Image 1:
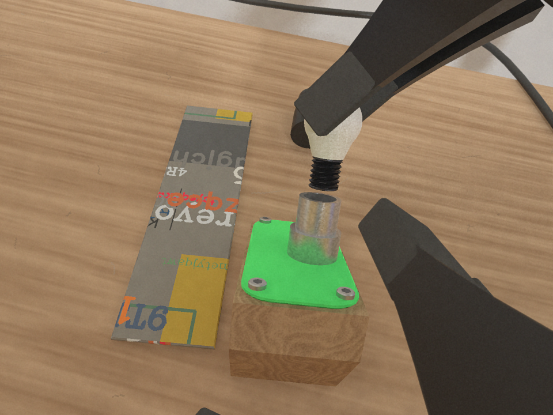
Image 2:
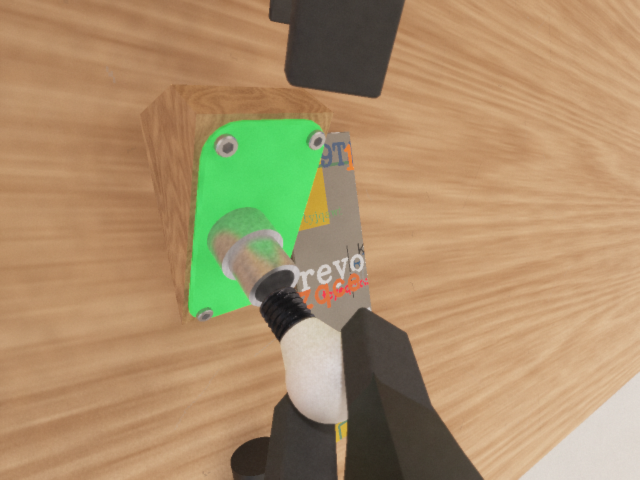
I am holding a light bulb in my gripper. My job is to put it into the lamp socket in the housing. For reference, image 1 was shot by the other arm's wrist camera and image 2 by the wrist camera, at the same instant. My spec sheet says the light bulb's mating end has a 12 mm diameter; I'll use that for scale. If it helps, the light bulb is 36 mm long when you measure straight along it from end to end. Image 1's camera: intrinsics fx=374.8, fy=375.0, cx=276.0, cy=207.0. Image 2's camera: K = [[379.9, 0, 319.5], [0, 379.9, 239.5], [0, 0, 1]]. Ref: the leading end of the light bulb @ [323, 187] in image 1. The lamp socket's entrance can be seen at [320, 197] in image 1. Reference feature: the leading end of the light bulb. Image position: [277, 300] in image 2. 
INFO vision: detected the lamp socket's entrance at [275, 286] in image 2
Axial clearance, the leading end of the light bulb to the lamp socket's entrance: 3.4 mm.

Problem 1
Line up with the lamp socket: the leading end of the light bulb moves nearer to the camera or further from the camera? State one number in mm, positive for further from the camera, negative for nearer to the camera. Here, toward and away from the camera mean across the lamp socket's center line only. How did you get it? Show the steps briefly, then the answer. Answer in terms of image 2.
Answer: Image 2: leading end at [277, 300], lamp socket at [275, 286]
Image 1: leading end at [323, 187], lamp socket at [320, 197]
Let g be the gap along the axis, d the offset away from image 2's camera, and s the offset to the right in image 2
s ≈ -1.8 mm
In image 2 it looks 3.6 mm out along the axis: 0.86 g + 0.51 d = 3.6
In image 1 it looks 0.6 mm across the axis (right is positive): -0.64 d - 0.77 s = 0.6
Solving: g = 3.5 mm, d = 1.2 mm
Final answer: -1.2
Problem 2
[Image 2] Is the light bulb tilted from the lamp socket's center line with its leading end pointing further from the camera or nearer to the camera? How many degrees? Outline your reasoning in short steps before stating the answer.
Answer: If it were straight, the light bulb would be seen about 61° from end-on
It's seen about 61° from end-on
Its back end leans 61 - 61 = 0°
Final answer: 0 degrees
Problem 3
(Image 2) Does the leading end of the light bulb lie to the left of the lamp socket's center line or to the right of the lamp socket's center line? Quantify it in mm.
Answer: 1.8 mm left
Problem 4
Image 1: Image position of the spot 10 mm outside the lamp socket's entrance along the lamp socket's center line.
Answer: [323, 171]
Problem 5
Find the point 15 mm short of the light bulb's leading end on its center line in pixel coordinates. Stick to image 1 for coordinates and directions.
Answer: [328, 149]
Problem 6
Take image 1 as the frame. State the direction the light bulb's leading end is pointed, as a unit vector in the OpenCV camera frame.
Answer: [-0.11, 0.96, 0.27]
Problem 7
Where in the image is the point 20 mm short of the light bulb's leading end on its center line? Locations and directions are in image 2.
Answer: [316, 357]
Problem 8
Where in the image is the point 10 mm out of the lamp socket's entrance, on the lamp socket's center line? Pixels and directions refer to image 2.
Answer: [293, 312]
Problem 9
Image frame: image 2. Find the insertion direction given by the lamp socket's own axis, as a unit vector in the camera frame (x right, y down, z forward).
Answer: [-0.56, -0.64, 0.53]
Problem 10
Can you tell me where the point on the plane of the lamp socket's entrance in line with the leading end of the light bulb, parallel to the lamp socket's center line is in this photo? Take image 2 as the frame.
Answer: [271, 291]
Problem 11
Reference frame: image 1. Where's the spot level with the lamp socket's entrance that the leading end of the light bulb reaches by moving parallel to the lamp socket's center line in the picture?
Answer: [321, 196]
